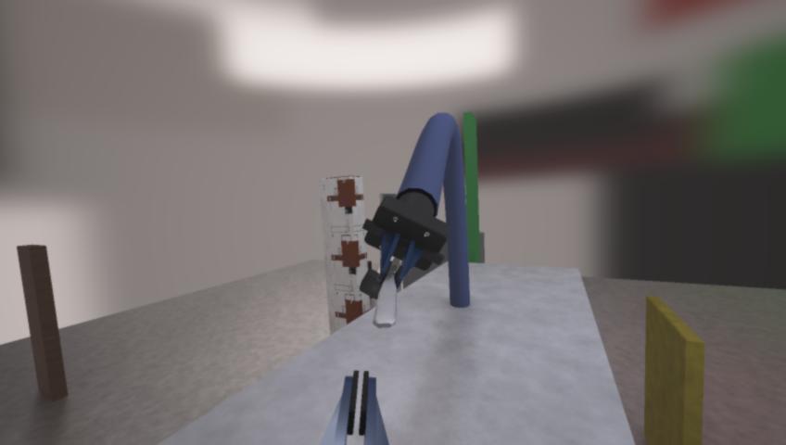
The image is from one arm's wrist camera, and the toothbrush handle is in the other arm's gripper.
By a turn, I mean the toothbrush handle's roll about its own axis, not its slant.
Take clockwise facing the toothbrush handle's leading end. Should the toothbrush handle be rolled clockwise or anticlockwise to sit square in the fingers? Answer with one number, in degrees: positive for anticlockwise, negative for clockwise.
-29

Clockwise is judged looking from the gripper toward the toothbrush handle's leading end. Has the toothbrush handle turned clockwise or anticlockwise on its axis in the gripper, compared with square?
clockwise

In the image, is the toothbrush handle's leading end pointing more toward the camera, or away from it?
toward
